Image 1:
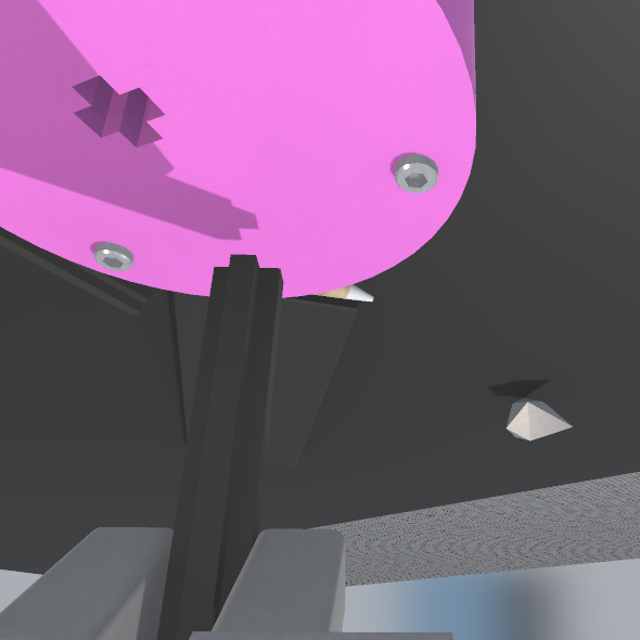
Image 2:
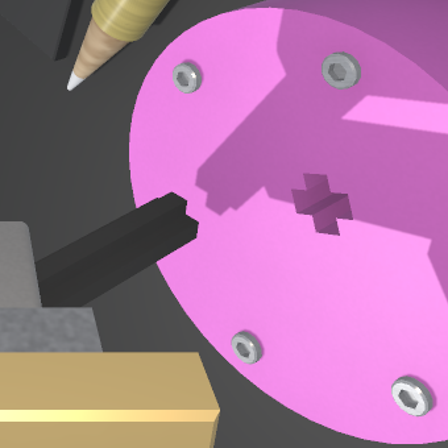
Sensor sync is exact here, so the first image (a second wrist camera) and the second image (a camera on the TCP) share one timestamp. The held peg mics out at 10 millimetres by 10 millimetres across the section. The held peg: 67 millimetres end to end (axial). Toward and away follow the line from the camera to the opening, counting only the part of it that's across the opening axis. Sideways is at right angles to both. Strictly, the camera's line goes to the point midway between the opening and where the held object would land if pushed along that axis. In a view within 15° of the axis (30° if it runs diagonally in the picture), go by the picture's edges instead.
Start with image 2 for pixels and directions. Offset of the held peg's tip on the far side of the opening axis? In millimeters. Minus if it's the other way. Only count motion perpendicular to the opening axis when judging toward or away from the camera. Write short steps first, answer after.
Image 2: tip at (176, 217), opening at (321, 204)
Image 1: tip at (249, 274), opening at (119, 113)
Let g be the gap along the axis, d the offset away from image 2's camera, and s the offset downward in image 2
s ≈ -9.4 mm
In image 2 it looks 24.1 mm out along the axis: 0.64 g + 0.77 d + 0.03 s = 24.1
In image 1 it looks 22.6 mm across the axis (right is positive): 0.98 d + 0.19 s = 22.6
Solving: g = 8.2 mm, d = 24.9 mm
Answer: +24.9
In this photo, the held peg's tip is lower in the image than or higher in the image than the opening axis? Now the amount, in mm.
9.4 mm higher
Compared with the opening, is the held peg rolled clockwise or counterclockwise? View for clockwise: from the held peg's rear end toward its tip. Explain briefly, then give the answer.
Across its tip, its midline runs from (156, 205) to (197, 229)
Matched to the opening, that would run from (157, 214) to (197, 219)
So it's rolled about 25° clockwise
Answer: Clockwise
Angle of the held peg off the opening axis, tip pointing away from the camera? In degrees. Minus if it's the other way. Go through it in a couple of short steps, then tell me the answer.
Tip at (176, 217)
30 mm back along its center line: (67, 278)
If it were straight, that would be at (62, 272)
The difference has a component of 1.4 px towards the camera
At about 3.14 px/mm, that's 1.4 / 3.14 = 0.4 mm
Its rear end leans asin(0.4 / 30) = 1° that way, so its tip points away from the camera
Answer: +1
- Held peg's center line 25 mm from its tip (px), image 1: (230, 422)
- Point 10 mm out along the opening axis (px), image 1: (104, 175)
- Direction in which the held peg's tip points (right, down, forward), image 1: [0.00, -0.91, 0.42]
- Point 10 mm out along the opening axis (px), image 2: (286, 222)
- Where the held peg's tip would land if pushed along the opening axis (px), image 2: (205, 203)
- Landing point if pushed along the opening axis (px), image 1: (255, 229)
